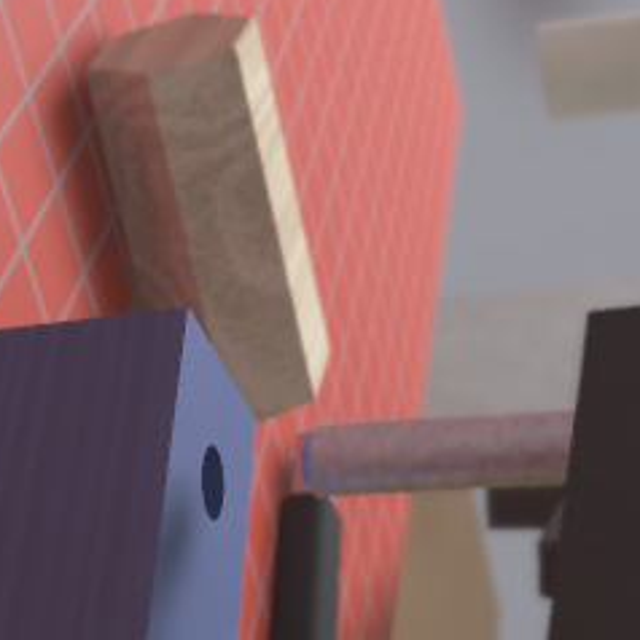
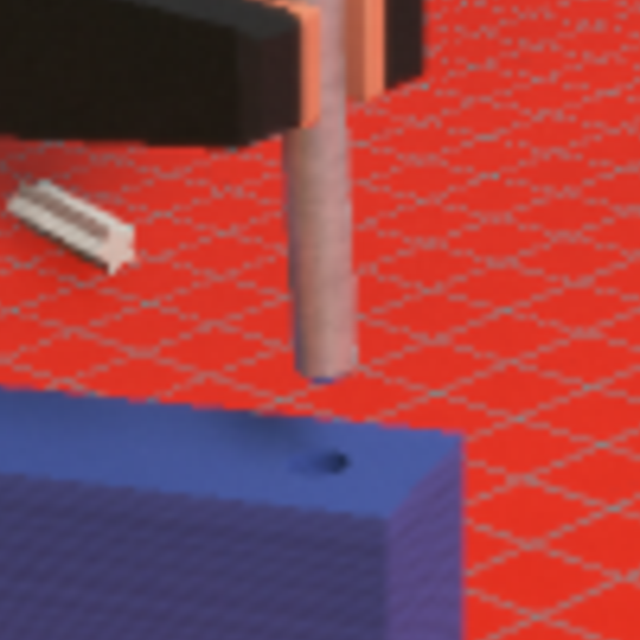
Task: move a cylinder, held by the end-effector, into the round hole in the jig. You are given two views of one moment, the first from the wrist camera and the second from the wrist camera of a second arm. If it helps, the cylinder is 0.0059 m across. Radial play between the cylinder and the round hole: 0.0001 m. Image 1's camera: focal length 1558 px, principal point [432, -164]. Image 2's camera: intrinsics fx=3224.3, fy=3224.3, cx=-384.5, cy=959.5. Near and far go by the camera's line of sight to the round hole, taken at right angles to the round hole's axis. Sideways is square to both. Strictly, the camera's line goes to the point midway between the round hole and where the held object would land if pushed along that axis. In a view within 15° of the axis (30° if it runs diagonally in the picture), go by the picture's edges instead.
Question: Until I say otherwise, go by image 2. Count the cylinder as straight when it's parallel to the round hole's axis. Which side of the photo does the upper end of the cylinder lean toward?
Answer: The left.
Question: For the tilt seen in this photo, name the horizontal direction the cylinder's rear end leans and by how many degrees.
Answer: Left, 2.1°
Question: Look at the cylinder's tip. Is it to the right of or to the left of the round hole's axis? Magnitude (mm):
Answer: right, 0.9 mm
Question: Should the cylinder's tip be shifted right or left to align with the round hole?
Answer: left
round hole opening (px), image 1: [213, 482]
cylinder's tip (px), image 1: [305, 461]
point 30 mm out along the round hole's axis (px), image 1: [557, 447]
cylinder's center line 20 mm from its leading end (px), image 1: [539, 447]
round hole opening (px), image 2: [317, 463]
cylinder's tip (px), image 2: [326, 375]
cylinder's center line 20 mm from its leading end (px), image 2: [316, 171]
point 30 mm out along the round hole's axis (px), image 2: [314, 155]
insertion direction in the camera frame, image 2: [0.12, 0.86, 0.50]
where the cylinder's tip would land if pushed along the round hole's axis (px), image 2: [326, 459]
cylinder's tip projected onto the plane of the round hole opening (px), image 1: [209, 471]
